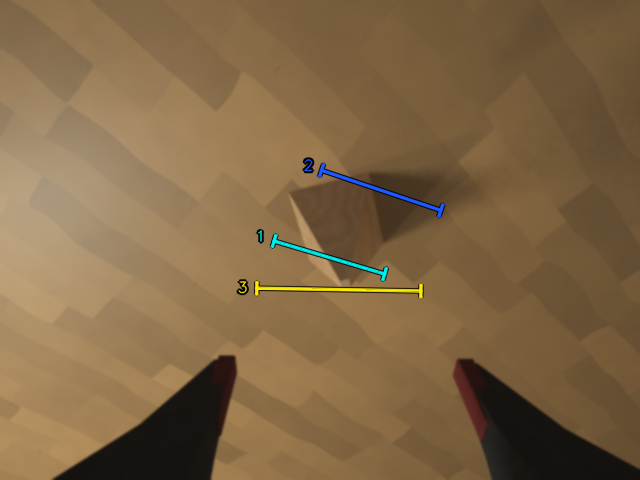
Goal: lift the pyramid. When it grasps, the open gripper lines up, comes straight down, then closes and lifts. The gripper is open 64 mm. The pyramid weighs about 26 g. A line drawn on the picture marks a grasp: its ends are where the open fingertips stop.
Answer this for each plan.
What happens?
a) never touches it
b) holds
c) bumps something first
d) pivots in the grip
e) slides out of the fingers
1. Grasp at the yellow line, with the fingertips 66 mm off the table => a
